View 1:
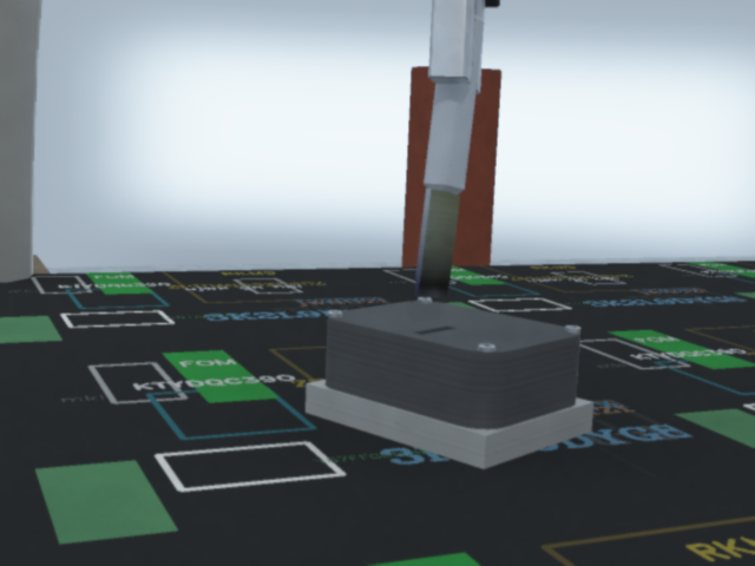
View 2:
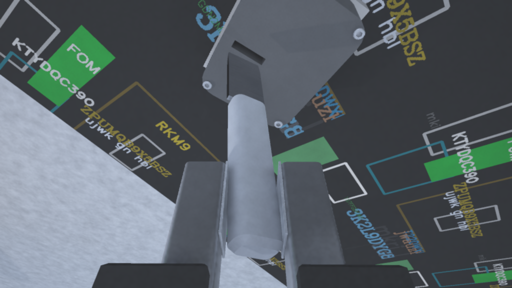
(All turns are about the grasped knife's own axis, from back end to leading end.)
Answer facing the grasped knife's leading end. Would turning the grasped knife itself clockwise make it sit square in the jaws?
Yes
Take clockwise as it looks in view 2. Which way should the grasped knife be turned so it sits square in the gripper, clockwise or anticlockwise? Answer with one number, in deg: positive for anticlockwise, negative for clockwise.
29
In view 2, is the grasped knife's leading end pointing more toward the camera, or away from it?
Away
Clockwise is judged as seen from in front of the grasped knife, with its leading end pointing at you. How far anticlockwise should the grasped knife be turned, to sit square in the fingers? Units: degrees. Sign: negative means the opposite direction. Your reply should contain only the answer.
-29
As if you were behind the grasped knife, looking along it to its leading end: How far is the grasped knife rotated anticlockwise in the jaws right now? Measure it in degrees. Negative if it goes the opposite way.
-29
